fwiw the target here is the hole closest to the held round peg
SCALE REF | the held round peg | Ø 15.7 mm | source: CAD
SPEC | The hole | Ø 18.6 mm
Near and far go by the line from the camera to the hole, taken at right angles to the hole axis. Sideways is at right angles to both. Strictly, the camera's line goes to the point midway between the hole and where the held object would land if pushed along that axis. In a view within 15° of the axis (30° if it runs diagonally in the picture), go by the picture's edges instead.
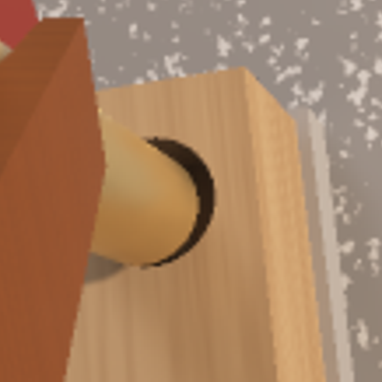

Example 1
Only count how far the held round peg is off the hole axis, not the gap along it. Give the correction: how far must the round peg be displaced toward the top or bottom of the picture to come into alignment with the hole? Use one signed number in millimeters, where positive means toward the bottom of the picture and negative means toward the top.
-1.4 mm

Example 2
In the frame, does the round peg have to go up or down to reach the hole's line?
It has to go up in the frame.

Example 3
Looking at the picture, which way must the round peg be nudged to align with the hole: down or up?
Up
